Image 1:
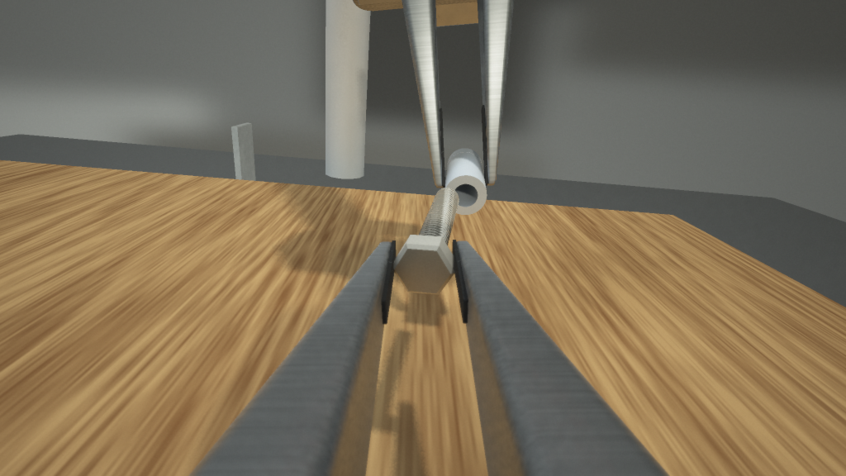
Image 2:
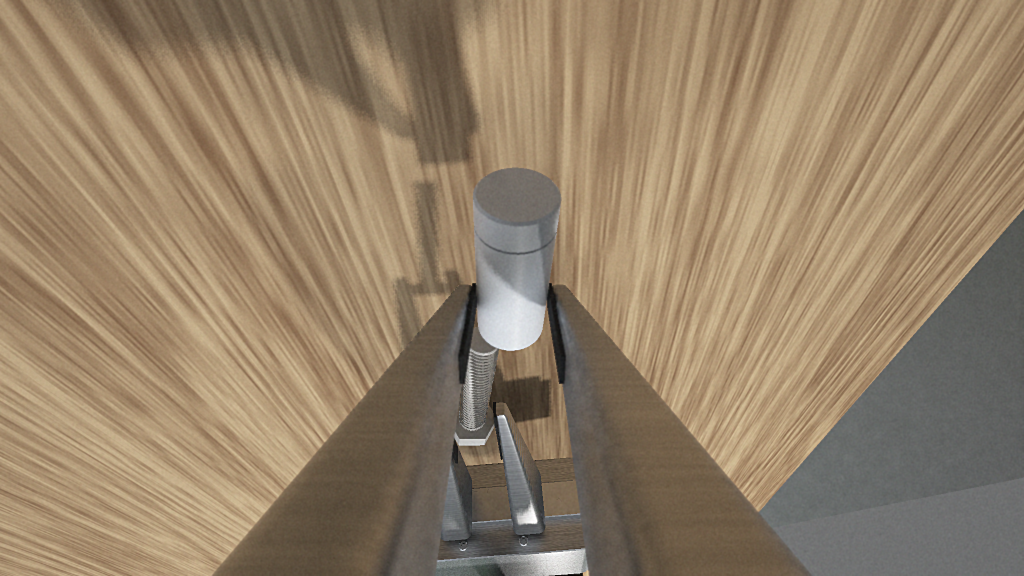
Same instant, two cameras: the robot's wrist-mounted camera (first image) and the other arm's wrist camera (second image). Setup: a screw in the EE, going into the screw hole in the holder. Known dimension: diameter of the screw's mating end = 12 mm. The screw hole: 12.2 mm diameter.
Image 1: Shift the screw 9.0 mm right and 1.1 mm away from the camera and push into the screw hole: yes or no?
No. Tilt the screw's tail end 5° right, pivoting on its tip. Then make that move, and slide it straight in.
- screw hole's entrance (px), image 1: x=465, y=195
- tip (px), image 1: x=447, y=198
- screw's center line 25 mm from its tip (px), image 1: x=440, y=219
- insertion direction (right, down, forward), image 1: [0.08, -0.45, 0.89]
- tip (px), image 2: x=483, y=339
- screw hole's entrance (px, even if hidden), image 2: x=510, y=322
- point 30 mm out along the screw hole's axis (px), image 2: x=508, y=368
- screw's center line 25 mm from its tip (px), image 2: x=478, y=376
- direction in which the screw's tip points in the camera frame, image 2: [0.12, -0.64, -0.76]
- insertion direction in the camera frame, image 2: [0.03, -0.63, -0.78]
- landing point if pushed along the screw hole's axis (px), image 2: x=482, y=326
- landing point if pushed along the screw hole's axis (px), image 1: x=447, y=193
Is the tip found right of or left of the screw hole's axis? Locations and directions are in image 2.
left
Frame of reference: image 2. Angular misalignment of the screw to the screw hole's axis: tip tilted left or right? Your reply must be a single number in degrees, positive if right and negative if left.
5
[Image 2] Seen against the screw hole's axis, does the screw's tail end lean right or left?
left
